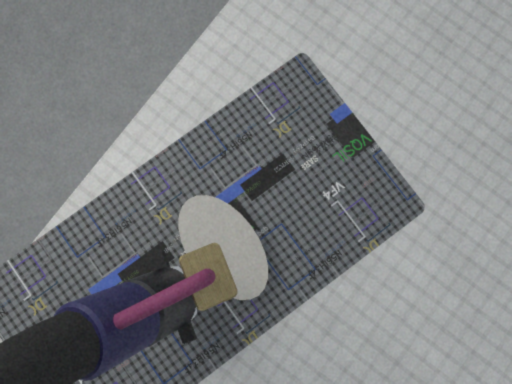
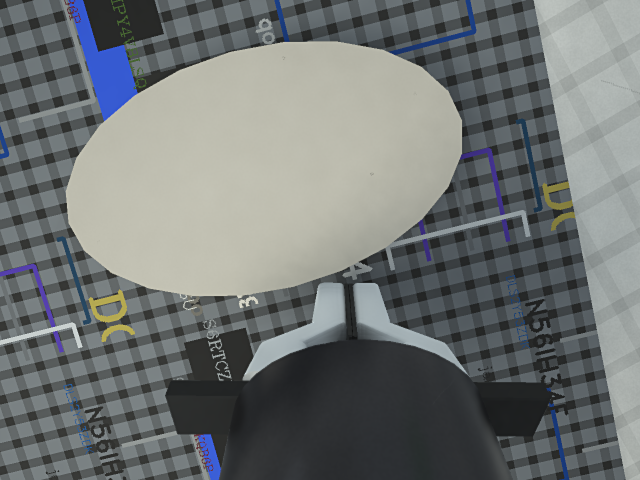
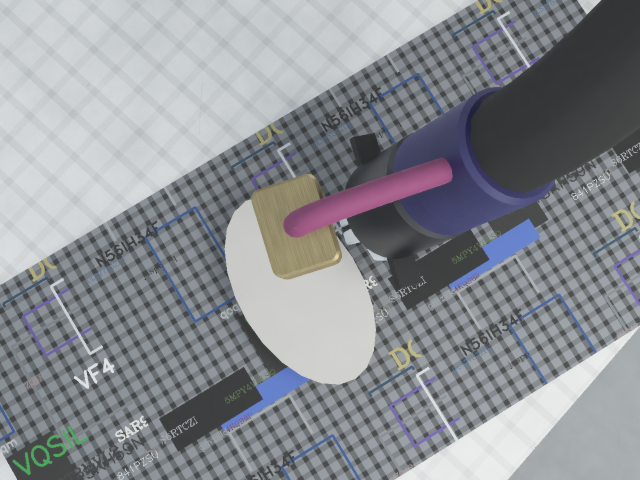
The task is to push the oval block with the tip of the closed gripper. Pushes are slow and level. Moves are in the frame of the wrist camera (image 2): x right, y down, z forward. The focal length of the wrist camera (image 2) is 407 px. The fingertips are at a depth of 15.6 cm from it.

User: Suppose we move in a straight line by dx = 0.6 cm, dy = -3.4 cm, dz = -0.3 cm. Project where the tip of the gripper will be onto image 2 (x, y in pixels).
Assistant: (363, 213)

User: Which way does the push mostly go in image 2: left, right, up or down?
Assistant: up

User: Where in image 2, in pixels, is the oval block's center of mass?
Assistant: (265, 174)

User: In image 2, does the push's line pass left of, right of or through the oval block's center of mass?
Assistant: Right of it

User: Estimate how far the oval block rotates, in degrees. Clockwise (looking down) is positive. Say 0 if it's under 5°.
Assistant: -20

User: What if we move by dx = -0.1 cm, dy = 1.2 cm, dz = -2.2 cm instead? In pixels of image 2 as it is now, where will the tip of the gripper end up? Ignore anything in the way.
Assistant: (349, 348)

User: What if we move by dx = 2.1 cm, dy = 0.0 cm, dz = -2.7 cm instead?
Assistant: (417, 314)
